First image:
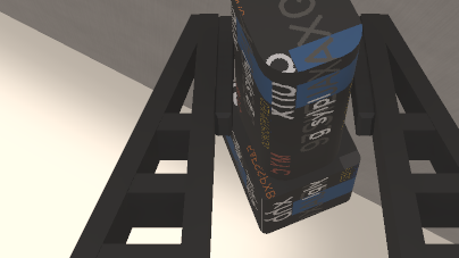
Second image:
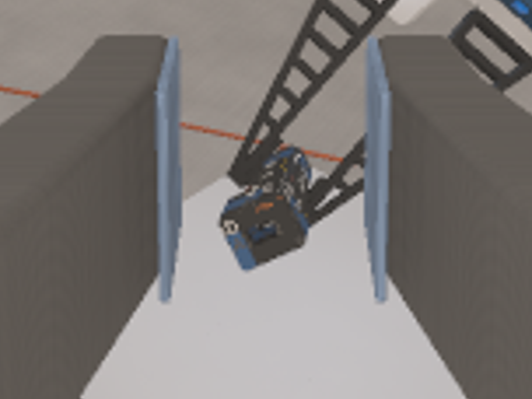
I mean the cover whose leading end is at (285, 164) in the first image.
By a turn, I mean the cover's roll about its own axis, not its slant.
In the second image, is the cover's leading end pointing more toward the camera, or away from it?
toward
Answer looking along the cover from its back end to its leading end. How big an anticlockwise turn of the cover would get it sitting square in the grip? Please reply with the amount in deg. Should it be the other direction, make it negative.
-22
